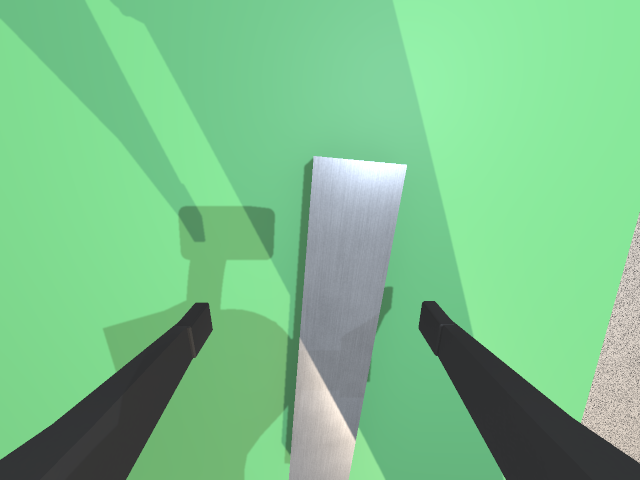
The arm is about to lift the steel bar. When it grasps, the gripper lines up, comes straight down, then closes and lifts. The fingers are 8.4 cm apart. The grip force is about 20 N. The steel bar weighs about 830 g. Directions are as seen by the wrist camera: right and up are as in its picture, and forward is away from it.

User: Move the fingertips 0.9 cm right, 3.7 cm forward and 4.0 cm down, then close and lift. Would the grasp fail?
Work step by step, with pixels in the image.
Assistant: Open fingertips: [257, 367] and [408, 366]
Their height above the table: 0.6 cm
Way in: clear.
The fingers overlap it by 0.9 cm from their tips.
Width at the pads: 3.7 cm
Once gripped, the pads press on it about 5° from head-on.
Weight: about 830 g
Center of mass: [333, 349], 1.3 cm horizontally from the middle of where it's gripped
The pads can hold that.
Answer: No

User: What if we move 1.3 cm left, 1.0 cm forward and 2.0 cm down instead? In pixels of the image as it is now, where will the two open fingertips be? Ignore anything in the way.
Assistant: [191, 353] and [381, 352]

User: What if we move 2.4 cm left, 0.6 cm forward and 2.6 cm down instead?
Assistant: [160, 374] and [357, 371]

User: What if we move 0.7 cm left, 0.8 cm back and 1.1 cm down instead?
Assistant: [183, 352] and [409, 350]

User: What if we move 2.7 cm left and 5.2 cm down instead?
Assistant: [143, 447] and [353, 443]
